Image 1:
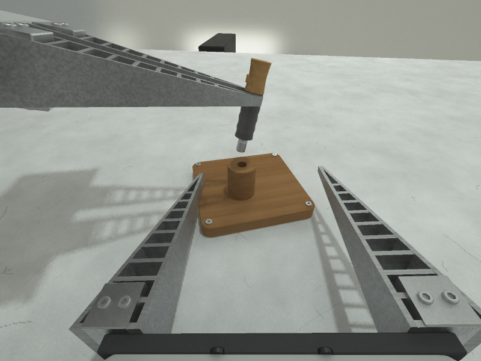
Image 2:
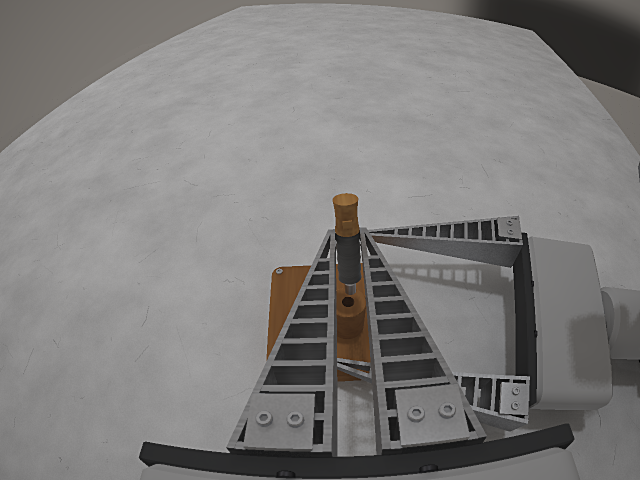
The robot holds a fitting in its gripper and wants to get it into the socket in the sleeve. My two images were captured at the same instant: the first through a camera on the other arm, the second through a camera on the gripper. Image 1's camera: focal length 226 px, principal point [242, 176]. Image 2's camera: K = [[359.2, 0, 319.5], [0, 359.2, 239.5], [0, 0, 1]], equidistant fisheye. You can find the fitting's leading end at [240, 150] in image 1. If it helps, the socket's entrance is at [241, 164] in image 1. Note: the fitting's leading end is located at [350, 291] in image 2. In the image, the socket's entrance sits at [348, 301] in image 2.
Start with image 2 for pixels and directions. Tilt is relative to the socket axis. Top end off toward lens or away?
away
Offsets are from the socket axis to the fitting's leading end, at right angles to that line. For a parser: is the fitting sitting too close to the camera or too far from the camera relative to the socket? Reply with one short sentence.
It is too close to the camera.
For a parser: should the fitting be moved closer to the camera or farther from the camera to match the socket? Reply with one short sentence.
It should be moved farther from the camera.
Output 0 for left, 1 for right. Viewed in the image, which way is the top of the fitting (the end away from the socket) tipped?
0
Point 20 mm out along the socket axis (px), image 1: [242, 139]
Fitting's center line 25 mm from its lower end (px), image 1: [248, 115]
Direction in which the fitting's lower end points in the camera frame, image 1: [-0.21, 0.83, 0.51]
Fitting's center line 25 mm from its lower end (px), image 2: [348, 254]
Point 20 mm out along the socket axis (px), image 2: [348, 280]
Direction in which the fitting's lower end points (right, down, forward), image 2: [0.09, 0.82, 0.56]
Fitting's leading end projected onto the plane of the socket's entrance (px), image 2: [350, 303]
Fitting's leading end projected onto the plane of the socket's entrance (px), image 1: [240, 165]
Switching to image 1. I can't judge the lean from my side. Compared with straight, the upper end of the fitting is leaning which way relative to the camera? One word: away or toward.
away
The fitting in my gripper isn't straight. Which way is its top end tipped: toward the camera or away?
Away from the camera.
